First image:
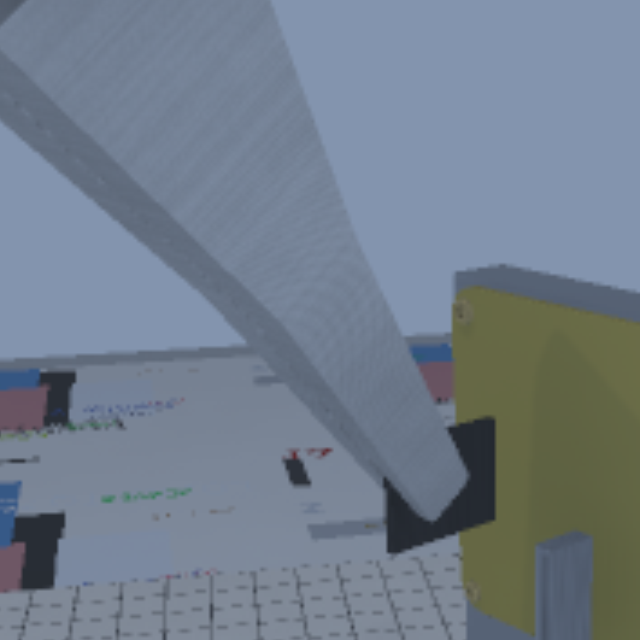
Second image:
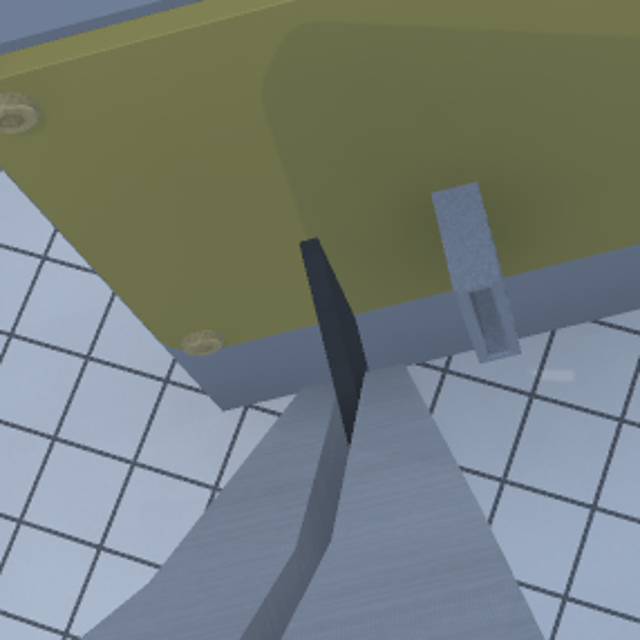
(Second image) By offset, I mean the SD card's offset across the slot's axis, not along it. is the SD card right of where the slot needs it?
no
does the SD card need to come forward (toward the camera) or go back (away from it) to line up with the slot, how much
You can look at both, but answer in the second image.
back, 28 mm
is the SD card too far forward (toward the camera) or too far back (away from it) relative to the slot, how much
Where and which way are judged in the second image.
too far forward, 28 mm
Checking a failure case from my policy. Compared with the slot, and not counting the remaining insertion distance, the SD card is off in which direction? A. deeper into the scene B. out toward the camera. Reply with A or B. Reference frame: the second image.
B
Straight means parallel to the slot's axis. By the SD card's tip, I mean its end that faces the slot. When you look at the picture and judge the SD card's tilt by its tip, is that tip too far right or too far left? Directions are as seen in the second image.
The tip is too far left.
